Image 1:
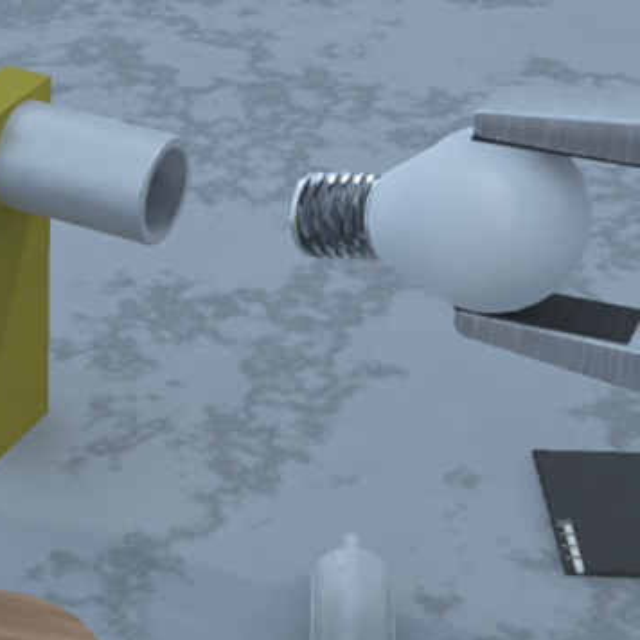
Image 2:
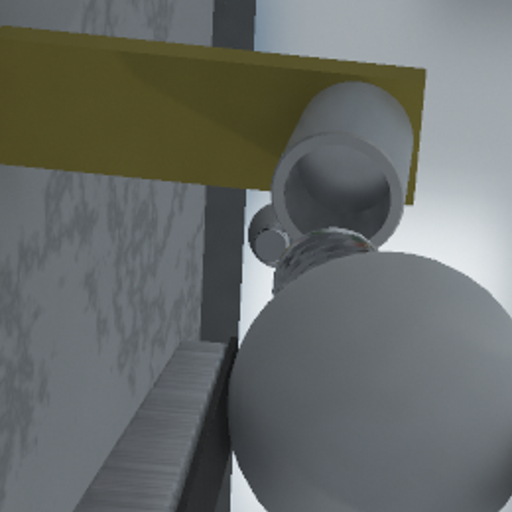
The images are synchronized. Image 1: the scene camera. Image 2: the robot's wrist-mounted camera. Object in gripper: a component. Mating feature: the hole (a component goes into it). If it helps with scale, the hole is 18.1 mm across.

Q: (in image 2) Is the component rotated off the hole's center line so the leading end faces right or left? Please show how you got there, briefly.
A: Leading end at [330, 281]
50 mm back along its center line: [409, 464]
If it were straight, that would be at [274, 485]
The difference has a component of 123.4 px right
At about 9.93 px/mm, that's 123.4 / 9.93 = 12.4 mm
Its rear end leans asin(12.4 / 50) = 14° that way, so its leading end points left
Final answer: left

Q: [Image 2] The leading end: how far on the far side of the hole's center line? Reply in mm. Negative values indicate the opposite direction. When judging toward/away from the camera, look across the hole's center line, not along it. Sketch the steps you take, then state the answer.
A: Image 2: leading end at [330, 281], hole at [337, 197]
Image 1: leading end at [309, 214], hole at [165, 191]
Let g be the gap along the axis, d the offset away from image 2's camera, and s the offset to the right in image 2
s ≈ 2.5 mm
In image 2 it looks 11.5 mm out along the axis: 0.35 g + 0.94 d - 0.02 s = 11.5
In image 1 it looks 28.0 mm out along the axis: 0.92 g + 0.37 d - 0.12 s = 28.0
Solving: g = 30.4 mm, d = 1.0 mm
Final answer: 1.0

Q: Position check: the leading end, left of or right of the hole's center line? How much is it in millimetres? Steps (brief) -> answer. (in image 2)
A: Leading end at [330, 281], hole at [337, 197]
Gap along the axis ≈ 30.4 mm
Pushed straight in, it lands at [350, 207]
Its miss has a component of 14.7 px right
Scale that way ≈ 5.98 px/mm
Offset = 14.7 / 5.98 = 2.5 mm
Final answer: right, 2.5 mm

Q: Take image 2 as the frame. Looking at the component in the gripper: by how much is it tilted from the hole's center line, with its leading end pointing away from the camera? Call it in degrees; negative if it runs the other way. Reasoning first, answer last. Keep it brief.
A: Leading end at [330, 281]
50 mm back along its center line: [409, 464]
If it were straight, that would be at [274, 485]
The difference has a component of 44.8 px towards the camera
At about 8.21 px/mm, that's 44.8 / 8.21 = 5.5 mm
Its rear end leans asin(5.5 / 50) = 6° that way, so its leading end points away from the camera
Final answer: 6

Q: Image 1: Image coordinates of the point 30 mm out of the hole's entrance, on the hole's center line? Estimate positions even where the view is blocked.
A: [304, 227]

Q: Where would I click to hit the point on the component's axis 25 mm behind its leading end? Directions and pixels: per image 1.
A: [429, 217]

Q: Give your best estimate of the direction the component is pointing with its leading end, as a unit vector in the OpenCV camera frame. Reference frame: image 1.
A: [-0.76, -0.08, 0.65]

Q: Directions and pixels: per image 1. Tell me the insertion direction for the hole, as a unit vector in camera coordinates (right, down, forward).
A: [-0.83, -0.29, 0.48]

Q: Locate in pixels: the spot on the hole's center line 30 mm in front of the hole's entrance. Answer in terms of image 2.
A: [315, 269]

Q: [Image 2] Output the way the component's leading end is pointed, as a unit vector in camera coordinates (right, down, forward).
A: [-0.24, -0.43, 0.87]

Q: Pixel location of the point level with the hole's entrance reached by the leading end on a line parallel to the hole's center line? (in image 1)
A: [169, 178]

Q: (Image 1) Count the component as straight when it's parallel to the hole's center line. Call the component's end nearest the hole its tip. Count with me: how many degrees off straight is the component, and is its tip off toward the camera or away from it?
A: 11 degrees, away from the camera.
